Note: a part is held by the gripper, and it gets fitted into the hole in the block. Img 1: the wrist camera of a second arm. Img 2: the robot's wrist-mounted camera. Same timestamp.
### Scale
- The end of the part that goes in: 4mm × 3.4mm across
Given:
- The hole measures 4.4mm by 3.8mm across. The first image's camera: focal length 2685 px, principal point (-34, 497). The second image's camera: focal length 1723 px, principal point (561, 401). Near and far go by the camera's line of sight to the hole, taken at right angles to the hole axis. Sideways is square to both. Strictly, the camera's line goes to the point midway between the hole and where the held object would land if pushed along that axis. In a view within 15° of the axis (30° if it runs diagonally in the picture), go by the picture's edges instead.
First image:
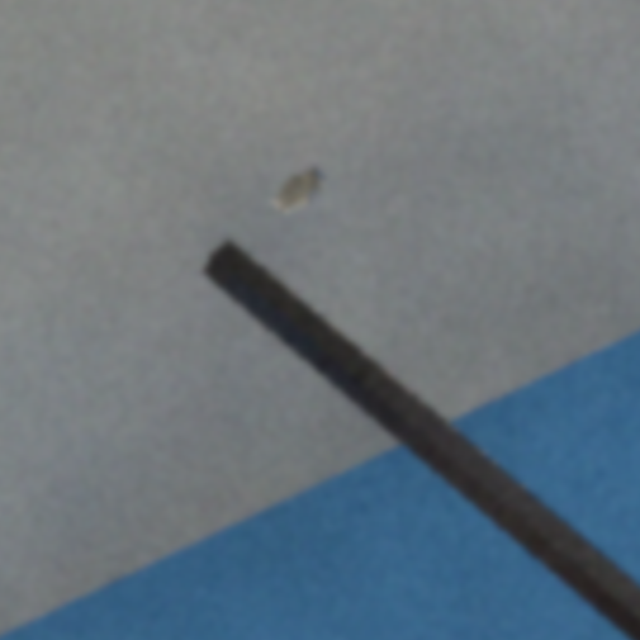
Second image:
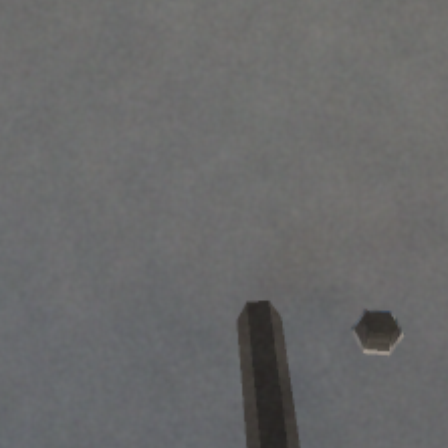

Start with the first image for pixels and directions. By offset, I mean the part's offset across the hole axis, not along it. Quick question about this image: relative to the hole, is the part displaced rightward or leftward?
It's displaced leftward.
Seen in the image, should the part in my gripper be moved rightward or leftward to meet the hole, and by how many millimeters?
Rightward, 8.3 mm
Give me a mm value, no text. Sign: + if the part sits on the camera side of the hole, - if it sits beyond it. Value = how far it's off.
6.4
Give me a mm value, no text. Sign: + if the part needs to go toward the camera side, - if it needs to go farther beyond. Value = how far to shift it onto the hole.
-6.4
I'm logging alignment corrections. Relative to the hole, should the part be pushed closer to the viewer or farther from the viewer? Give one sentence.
It should be pushed farther from the viewer.
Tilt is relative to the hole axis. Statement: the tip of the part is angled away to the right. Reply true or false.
false
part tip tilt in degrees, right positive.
-10
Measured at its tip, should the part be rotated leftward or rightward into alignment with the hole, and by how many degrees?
Rightward, 10°
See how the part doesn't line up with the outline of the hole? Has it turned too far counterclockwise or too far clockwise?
counterclockwise
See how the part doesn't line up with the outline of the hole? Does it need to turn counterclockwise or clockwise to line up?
clockwise
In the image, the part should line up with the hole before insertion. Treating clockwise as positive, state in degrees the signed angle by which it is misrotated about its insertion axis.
-5°
